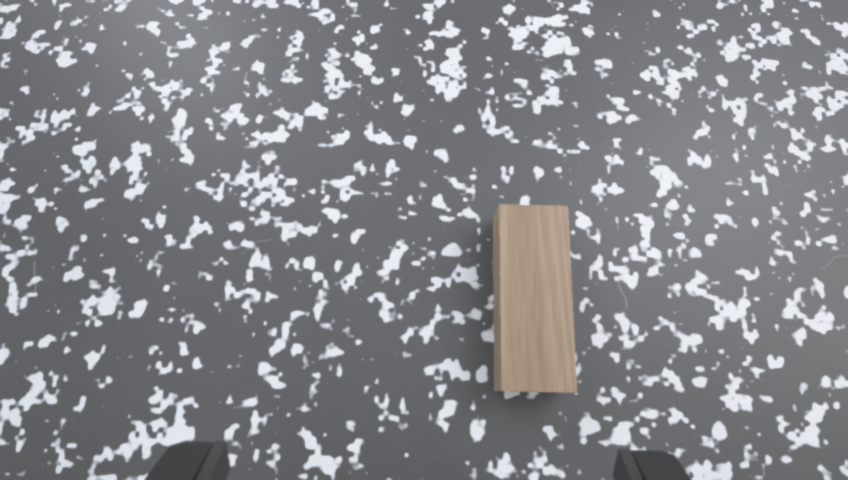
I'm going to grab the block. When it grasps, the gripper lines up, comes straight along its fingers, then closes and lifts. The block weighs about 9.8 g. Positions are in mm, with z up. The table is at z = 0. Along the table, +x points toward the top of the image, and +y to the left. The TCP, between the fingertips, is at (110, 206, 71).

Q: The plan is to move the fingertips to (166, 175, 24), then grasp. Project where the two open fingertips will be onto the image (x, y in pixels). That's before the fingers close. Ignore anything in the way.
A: (423, 214) and (649, 218)

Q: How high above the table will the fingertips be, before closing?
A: 24 mm

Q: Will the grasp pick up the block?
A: No.
